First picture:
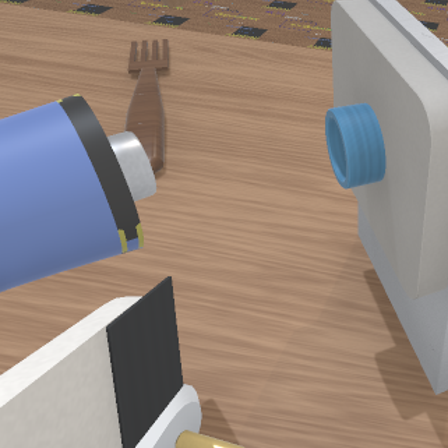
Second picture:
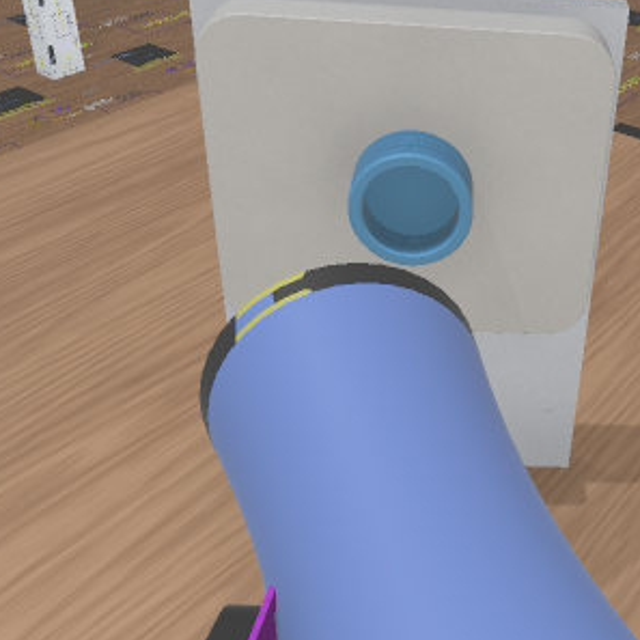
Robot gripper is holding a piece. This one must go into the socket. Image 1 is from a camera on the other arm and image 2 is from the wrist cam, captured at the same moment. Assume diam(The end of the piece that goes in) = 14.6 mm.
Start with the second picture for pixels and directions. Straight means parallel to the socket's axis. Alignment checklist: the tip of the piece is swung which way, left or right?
left

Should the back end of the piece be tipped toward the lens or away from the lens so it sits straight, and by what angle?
Away from the lens, 4°

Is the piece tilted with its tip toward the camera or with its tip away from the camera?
It's tilted 4° with its tip away from the camera.

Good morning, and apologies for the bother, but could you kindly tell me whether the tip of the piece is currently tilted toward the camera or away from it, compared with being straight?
Away

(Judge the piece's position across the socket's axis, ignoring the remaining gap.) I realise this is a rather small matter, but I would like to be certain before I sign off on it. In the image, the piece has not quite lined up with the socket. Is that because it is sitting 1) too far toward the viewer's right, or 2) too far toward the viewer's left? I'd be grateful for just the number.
2

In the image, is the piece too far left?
Yes

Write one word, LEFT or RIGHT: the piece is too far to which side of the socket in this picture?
LEFT
